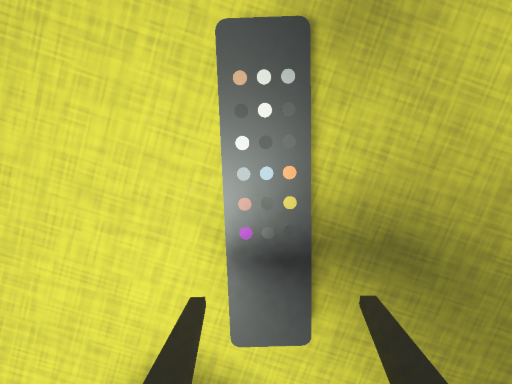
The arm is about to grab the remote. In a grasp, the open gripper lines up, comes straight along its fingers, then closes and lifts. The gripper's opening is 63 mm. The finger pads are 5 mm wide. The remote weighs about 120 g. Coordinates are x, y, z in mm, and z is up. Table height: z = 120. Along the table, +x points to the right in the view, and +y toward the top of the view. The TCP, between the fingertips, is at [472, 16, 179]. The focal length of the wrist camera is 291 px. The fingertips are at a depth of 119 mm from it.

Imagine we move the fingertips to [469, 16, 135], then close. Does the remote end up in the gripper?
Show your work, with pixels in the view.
Open fingertips: [213, 260] and [326, 259]
Their height above the table: 15 mm
Way in: clear.
The fingers overlap it by 4 mm from their tips.
Width at the pads: 45 mm
Once gripped, the pads press on it head-on.
Weight: about 120 g
Center of mass: [266, 193]
The pads can hold that.
Answer: Yes
